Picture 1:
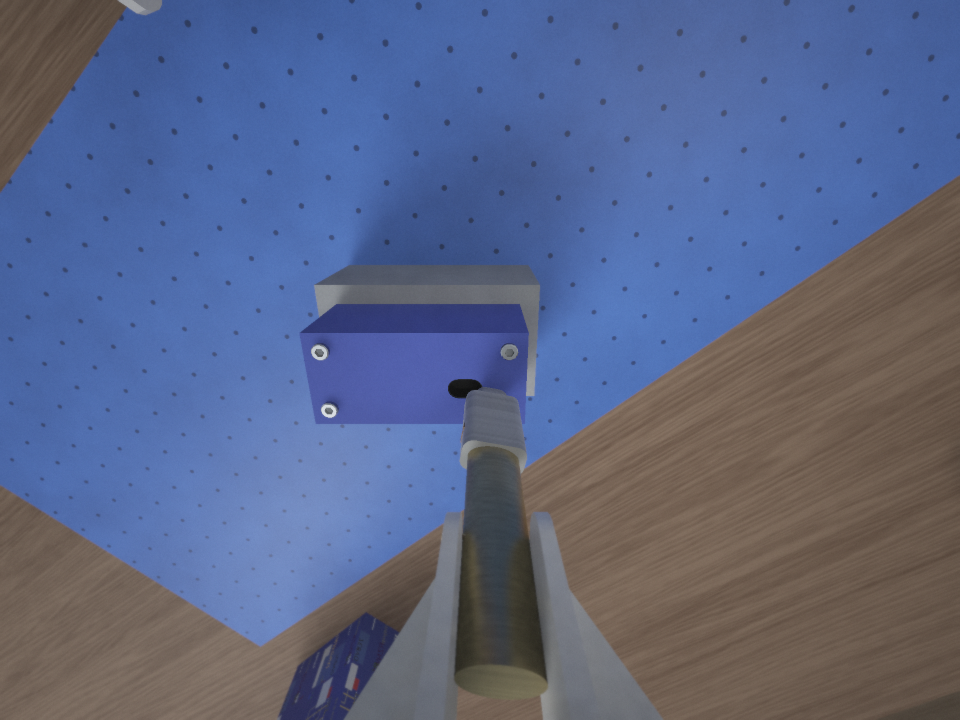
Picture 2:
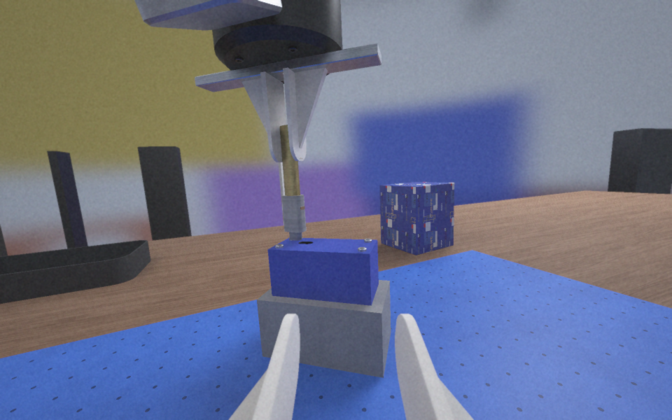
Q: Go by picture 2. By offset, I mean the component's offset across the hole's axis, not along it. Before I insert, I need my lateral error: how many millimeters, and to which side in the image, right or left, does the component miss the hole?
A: 6.4 mm, left

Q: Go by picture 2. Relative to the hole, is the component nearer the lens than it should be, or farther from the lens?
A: Farther

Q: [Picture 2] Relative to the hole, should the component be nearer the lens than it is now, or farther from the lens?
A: Nearer

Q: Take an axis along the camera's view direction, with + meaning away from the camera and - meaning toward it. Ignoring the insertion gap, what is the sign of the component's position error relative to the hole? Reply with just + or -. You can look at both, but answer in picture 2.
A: +
